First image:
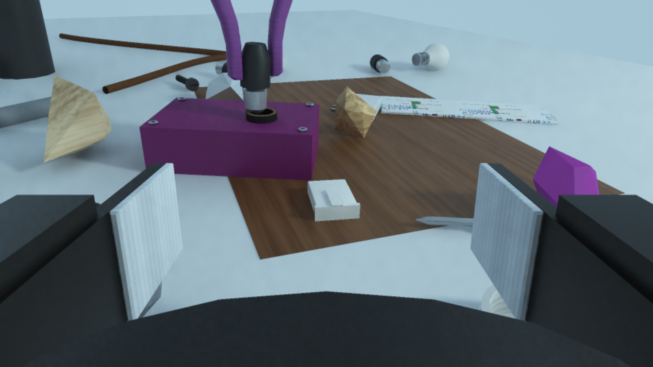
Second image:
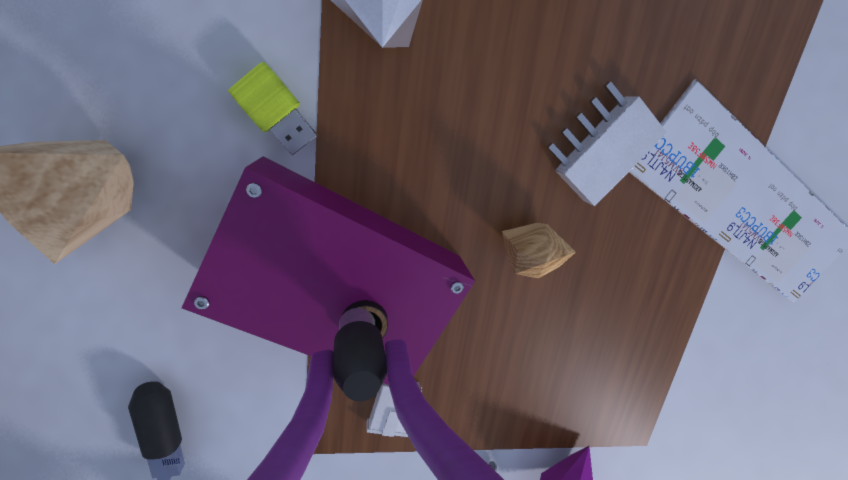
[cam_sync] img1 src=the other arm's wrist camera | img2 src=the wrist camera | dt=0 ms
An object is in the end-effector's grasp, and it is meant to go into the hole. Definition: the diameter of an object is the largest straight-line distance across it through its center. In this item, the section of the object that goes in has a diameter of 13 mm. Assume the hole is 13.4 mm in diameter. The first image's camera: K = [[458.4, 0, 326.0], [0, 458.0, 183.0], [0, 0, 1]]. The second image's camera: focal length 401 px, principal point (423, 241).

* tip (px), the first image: (255, 110)
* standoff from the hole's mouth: 0 mm
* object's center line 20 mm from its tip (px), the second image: (359, 352)

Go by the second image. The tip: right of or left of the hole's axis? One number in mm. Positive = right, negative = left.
-3

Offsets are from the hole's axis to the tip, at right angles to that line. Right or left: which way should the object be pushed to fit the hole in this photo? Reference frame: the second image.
It should be pushed to the right.
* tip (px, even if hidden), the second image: (356, 320)
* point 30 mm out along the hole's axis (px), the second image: (365, 378)
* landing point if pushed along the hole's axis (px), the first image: (255, 110)
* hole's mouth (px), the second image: (364, 326)
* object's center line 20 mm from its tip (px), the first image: (255, 74)
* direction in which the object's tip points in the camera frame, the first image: [-0.07, 0.90, 0.42]
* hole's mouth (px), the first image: (261, 111)

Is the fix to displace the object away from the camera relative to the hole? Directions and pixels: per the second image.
Yes
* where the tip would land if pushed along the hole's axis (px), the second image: (356, 320)

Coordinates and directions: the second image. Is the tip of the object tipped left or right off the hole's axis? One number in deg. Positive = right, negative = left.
-3

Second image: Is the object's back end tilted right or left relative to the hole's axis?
right
